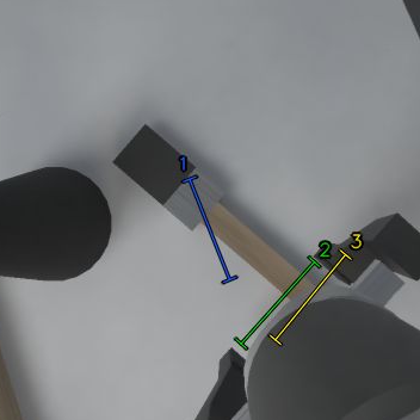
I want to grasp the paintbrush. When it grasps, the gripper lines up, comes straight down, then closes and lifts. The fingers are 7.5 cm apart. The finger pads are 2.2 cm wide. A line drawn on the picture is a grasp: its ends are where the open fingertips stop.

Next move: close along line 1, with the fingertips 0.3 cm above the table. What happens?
A finger hits the paintbrush on the way in.
